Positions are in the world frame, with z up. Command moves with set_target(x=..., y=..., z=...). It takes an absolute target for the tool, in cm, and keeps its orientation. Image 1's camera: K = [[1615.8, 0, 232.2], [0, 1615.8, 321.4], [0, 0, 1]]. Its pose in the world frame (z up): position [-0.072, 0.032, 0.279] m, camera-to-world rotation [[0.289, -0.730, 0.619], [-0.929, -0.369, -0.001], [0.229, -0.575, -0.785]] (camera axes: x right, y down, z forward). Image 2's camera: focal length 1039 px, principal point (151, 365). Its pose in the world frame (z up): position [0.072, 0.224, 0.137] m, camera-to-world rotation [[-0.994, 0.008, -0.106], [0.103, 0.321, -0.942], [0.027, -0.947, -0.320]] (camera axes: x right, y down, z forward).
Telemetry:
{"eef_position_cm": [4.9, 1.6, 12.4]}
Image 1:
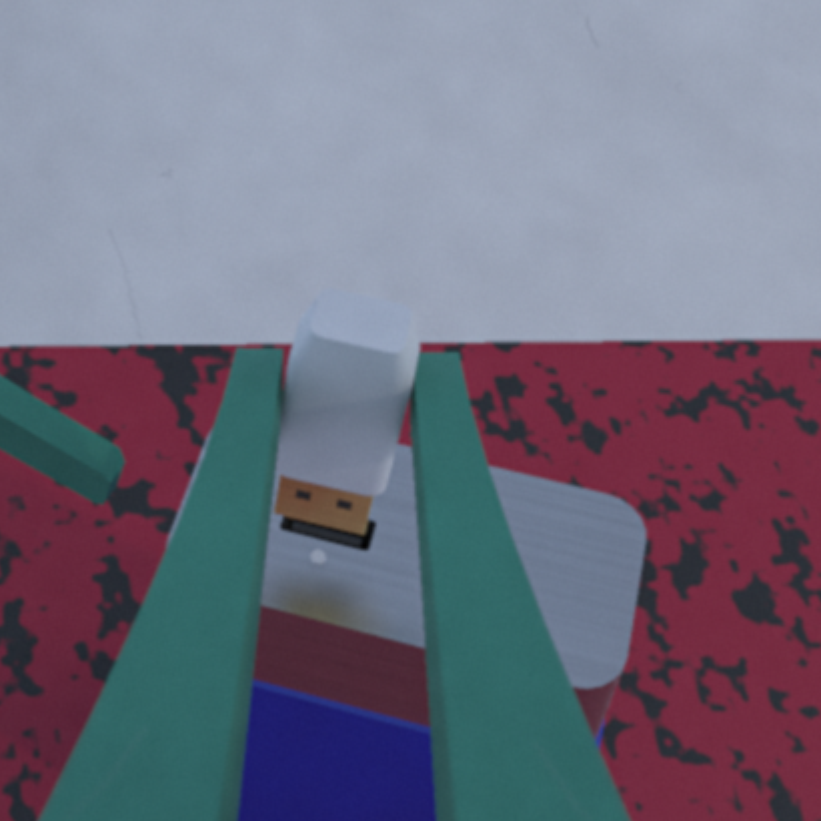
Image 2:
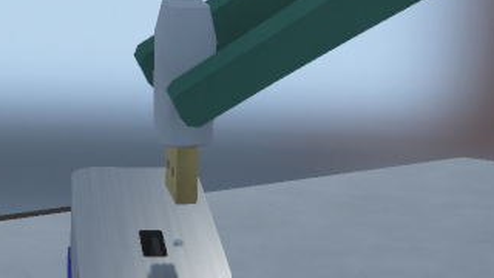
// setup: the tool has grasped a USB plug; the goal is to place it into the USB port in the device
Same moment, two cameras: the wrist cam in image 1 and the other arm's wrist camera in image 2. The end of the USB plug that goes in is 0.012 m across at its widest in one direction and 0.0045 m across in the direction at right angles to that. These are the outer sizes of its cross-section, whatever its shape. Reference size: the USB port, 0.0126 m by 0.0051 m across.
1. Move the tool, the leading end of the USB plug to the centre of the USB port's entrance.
set_target(x=5.4, y=1.3, z=11.3)
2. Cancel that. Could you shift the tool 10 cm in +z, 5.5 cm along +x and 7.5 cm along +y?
set_target(x=10.4, y=9.1, z=22.4)
